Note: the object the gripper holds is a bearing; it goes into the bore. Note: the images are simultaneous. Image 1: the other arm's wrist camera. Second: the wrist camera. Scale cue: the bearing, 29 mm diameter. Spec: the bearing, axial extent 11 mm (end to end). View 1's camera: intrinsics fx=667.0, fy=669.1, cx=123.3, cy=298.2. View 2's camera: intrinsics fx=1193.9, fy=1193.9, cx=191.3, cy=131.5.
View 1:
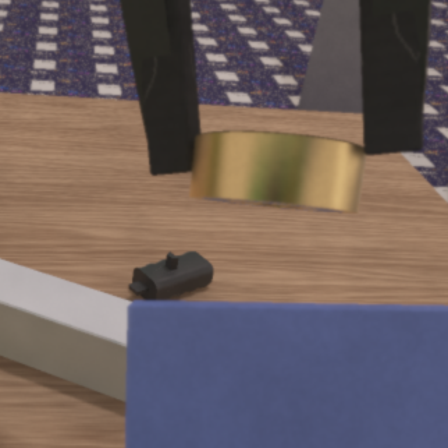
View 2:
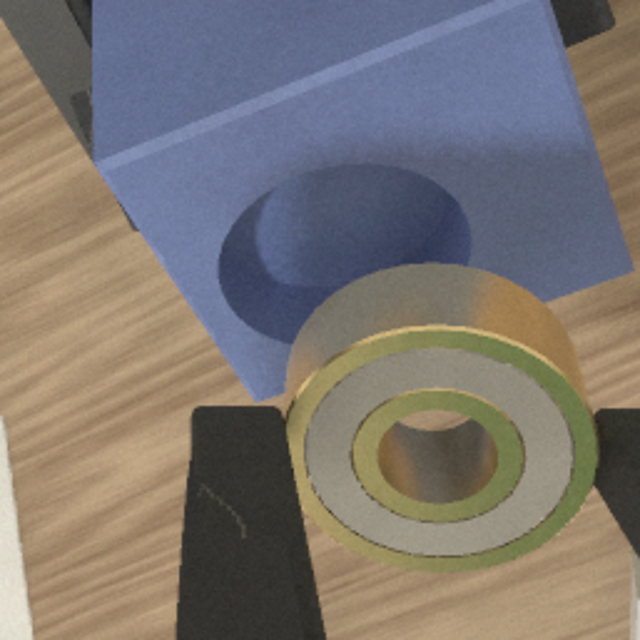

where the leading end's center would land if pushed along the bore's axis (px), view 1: (273, 324)
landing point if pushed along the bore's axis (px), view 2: (389, 243)
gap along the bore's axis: 20.9 mm
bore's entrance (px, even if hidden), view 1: (305, 325)
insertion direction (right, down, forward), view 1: [-0.02, 0.99, -0.15]
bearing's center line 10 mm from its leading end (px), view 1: (278, 147)
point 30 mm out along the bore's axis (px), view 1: (301, 156)
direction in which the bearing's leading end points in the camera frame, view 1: [-0.10, 0.99, 0.13]
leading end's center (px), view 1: (271, 205)
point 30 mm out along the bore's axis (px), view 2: (398, 482)
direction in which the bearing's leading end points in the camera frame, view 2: [0.13, -0.43, 0.89]
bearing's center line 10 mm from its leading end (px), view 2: (436, 453)
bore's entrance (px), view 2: (344, 262)
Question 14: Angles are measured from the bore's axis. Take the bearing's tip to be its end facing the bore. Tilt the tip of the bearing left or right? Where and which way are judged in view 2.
Left
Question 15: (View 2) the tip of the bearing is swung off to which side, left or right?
right
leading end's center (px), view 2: (431, 386)
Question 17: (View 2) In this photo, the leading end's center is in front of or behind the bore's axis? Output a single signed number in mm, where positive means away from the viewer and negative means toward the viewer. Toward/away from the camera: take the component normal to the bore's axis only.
-1.2
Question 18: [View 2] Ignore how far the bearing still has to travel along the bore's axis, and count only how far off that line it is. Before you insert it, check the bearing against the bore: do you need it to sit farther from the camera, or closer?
Farther
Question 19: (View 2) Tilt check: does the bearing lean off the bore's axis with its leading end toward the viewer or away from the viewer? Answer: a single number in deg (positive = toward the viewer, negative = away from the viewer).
-15
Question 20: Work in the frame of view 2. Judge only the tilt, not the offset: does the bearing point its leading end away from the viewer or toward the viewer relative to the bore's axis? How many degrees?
away, 15°
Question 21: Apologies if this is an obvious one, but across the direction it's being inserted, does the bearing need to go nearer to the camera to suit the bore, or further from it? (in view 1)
further
